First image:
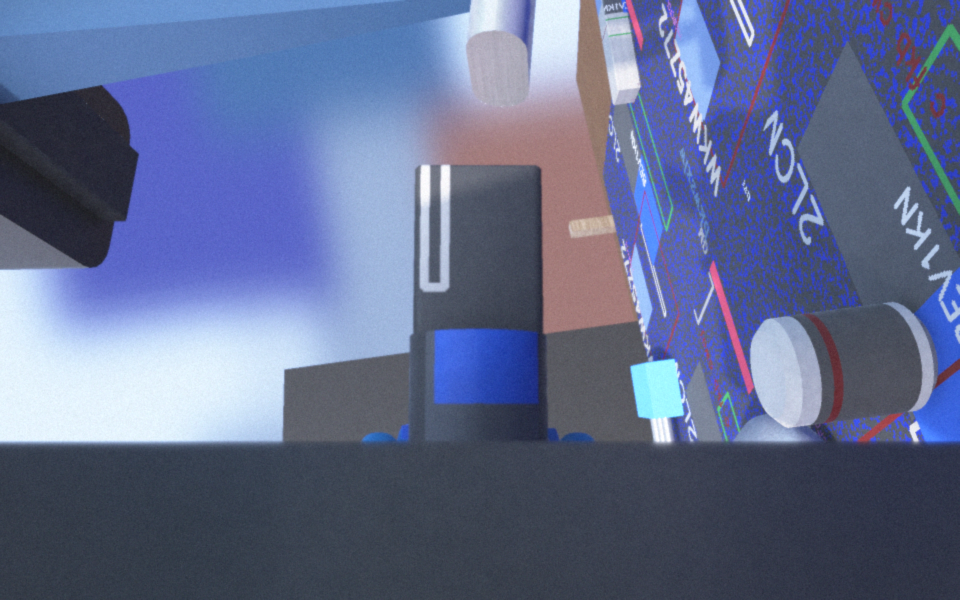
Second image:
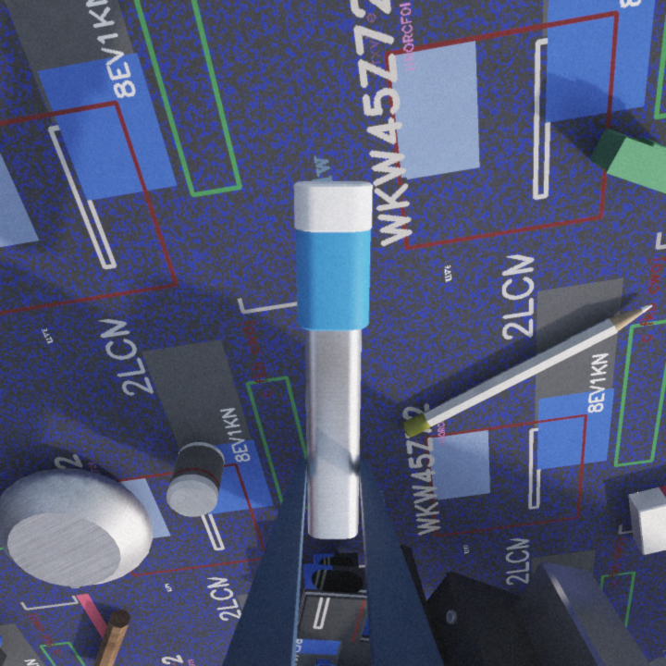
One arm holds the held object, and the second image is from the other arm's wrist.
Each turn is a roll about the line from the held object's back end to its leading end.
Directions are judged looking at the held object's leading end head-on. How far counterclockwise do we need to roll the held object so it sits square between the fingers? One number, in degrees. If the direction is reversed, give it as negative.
0
